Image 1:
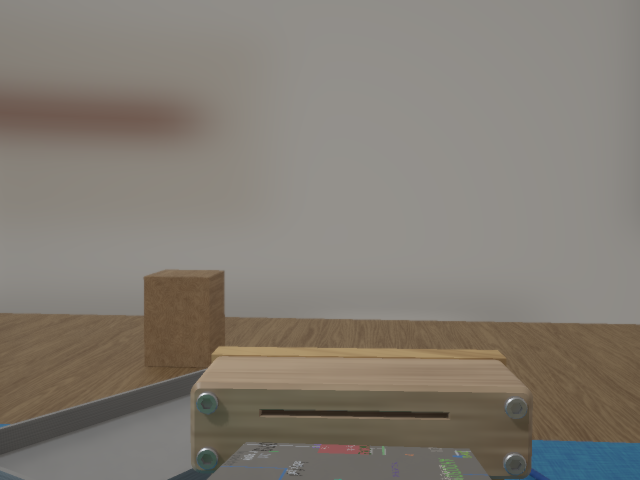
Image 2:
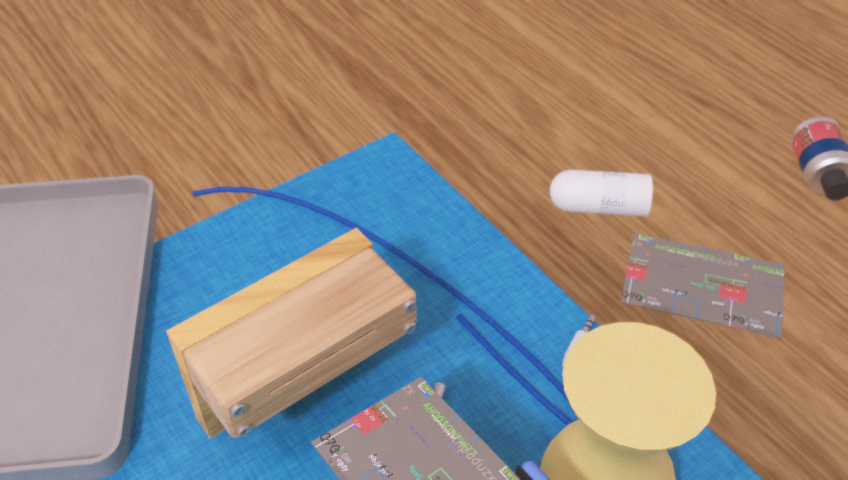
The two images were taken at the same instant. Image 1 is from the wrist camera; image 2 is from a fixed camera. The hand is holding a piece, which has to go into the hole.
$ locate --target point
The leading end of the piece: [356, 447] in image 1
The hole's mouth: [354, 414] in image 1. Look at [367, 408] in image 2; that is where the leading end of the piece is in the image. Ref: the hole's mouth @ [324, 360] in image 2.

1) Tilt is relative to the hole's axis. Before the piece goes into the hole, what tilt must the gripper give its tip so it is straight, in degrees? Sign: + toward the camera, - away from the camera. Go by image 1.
+10°

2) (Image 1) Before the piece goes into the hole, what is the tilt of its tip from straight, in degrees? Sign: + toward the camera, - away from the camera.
-10°

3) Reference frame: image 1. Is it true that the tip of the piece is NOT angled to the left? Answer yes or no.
yes

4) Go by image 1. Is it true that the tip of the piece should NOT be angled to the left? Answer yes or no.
no

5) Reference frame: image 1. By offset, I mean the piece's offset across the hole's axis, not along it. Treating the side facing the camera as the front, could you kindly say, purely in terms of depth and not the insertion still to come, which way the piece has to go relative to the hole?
Toward the back

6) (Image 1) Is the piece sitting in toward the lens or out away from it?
in
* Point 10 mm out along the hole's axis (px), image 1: [354, 425]
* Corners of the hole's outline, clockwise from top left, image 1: [263, 410], [446, 413], [446, 418], [263, 415]
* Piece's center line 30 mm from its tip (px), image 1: [351, 475]
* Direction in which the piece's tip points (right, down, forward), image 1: [0.08, 0.11, 0.99]
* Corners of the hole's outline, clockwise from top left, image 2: [271, 390], [373, 328], [373, 331], [272, 393]
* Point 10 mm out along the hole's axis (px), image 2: [337, 375]
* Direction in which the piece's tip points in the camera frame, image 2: [-0.57, -0.48, 0.67]
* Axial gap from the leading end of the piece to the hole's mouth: 32.9 mm
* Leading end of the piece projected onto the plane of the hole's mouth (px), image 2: [323, 357]
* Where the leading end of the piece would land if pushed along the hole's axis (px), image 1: [354, 406]
